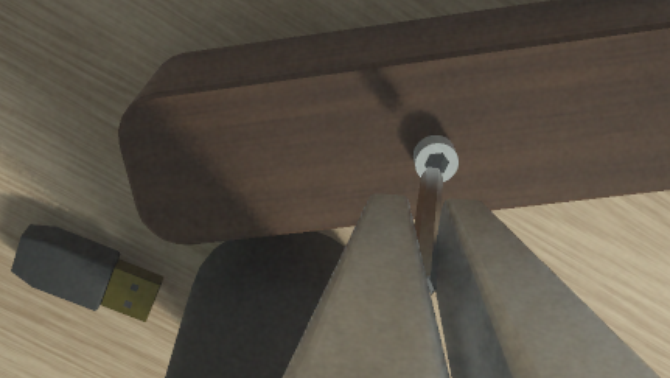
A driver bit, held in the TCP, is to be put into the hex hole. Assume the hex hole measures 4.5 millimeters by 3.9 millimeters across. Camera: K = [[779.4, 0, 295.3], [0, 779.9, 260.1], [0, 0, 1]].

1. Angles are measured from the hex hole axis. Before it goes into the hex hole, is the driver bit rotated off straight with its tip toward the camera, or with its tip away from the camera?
It's rotated with its tip away from the camera.
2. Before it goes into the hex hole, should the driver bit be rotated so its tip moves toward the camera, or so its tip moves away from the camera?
It should be rotated so its tip moves toward the camera.
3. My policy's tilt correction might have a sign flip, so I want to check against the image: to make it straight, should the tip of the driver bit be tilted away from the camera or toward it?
The tip should be tilted toward the camera.
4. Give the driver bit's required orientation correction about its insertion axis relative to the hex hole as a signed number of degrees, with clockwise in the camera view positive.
-12°
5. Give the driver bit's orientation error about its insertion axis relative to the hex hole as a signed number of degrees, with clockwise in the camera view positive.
12°
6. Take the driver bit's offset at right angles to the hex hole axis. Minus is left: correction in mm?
1.4 mm
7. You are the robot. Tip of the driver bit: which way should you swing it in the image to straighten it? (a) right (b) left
b
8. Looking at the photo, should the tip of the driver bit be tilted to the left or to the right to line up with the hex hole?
To the left.
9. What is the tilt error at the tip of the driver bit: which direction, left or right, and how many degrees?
Right, 7°
